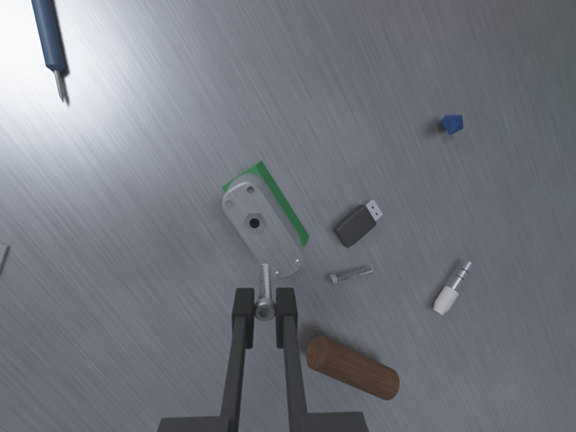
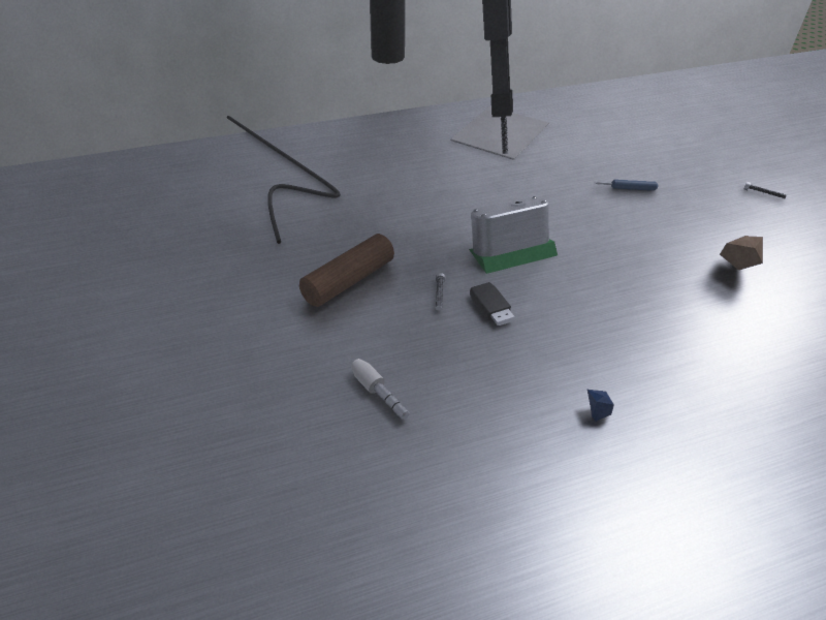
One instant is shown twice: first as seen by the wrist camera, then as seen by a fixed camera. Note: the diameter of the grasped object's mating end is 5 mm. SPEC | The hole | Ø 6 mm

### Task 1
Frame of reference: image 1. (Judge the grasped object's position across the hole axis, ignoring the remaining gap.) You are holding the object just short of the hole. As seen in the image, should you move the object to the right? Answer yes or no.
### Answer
No

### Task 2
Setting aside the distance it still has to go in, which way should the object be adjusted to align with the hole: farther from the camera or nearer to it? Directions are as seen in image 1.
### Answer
Nearer

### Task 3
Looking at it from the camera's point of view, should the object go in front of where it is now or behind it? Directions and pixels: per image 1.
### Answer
front
